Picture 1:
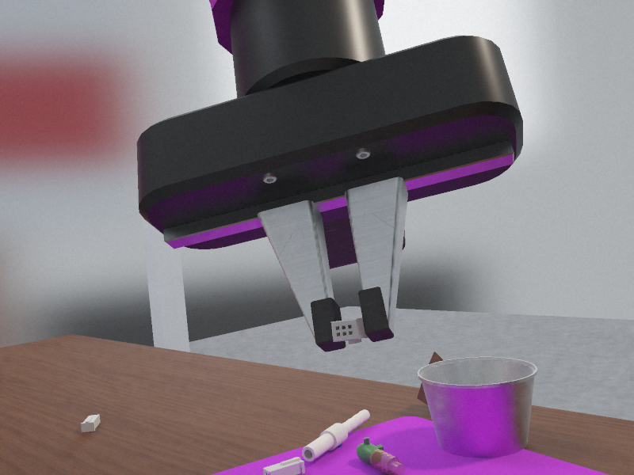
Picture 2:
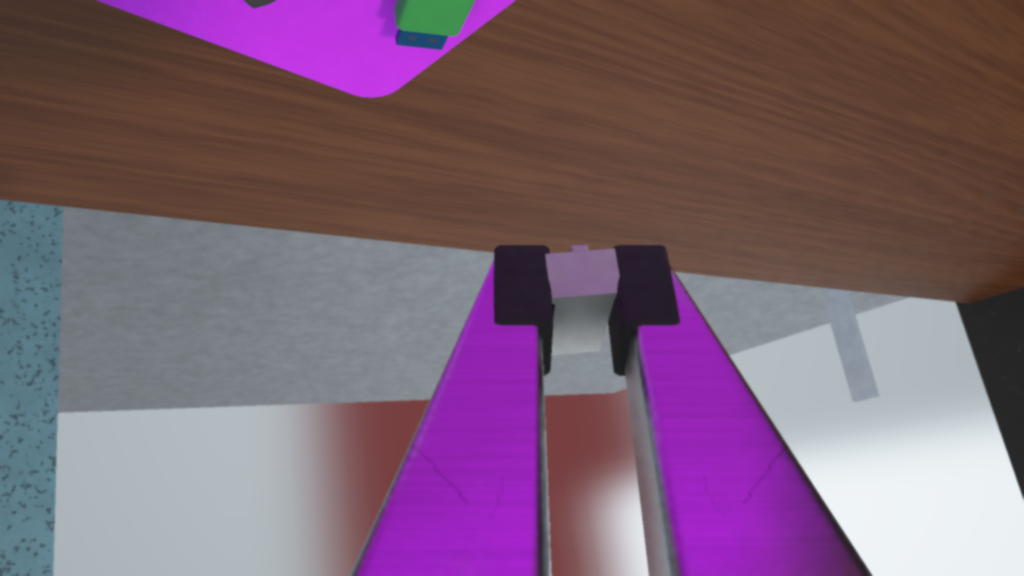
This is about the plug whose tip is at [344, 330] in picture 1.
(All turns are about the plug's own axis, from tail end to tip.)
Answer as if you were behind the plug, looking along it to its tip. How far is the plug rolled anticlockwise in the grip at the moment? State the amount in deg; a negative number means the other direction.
5.1
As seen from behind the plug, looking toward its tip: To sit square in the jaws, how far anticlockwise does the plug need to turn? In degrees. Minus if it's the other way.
-5.1
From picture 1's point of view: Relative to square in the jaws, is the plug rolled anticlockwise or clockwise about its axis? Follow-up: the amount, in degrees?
clockwise, 5.1°
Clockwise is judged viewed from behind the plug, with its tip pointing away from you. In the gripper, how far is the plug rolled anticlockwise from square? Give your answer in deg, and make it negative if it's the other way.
5.1
